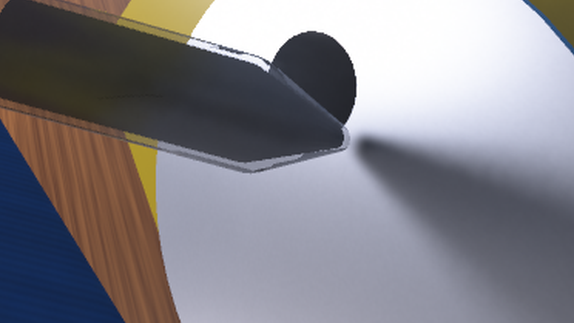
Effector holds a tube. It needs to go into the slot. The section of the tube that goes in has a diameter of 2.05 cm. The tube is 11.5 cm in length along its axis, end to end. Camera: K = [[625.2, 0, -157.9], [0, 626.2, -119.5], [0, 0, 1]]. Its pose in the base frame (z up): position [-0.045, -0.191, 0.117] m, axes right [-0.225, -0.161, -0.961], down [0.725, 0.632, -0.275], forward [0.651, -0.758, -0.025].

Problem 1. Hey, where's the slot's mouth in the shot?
(308, 85)

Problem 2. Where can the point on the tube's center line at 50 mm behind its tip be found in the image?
(81, 66)

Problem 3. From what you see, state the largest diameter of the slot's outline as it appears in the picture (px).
112 px

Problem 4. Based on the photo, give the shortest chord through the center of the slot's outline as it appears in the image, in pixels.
90 px

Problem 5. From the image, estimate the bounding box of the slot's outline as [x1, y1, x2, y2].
[266, 31, 356, 143]

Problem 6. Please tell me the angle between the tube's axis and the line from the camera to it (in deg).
44.4 degrees

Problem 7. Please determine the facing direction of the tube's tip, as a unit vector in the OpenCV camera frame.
[0.96, 0.28, 0.09]

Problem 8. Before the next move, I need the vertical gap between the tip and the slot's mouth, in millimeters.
2.4 mm

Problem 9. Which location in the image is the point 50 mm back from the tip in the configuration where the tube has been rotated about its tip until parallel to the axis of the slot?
(73, 62)

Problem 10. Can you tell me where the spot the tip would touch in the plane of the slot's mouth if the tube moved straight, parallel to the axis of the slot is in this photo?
(349, 140)

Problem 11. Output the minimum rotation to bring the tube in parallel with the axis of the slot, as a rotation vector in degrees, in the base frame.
[2, 2, 0]

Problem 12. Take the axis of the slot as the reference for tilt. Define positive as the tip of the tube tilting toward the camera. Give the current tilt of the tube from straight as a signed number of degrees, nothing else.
-3.5

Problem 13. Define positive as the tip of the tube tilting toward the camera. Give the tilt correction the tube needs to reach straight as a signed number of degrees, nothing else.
3.5

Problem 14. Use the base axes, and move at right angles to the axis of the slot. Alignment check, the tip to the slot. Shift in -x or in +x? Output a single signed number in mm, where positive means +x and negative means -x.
3.1

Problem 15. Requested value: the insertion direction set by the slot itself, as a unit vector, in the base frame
[0.00, 0.00, -1.00]

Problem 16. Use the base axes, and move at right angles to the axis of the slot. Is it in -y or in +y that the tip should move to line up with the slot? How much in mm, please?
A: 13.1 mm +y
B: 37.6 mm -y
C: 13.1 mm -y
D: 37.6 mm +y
C

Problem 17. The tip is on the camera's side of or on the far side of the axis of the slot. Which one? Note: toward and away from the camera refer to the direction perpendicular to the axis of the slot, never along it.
camera's side

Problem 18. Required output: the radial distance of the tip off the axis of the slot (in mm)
13.5 mm
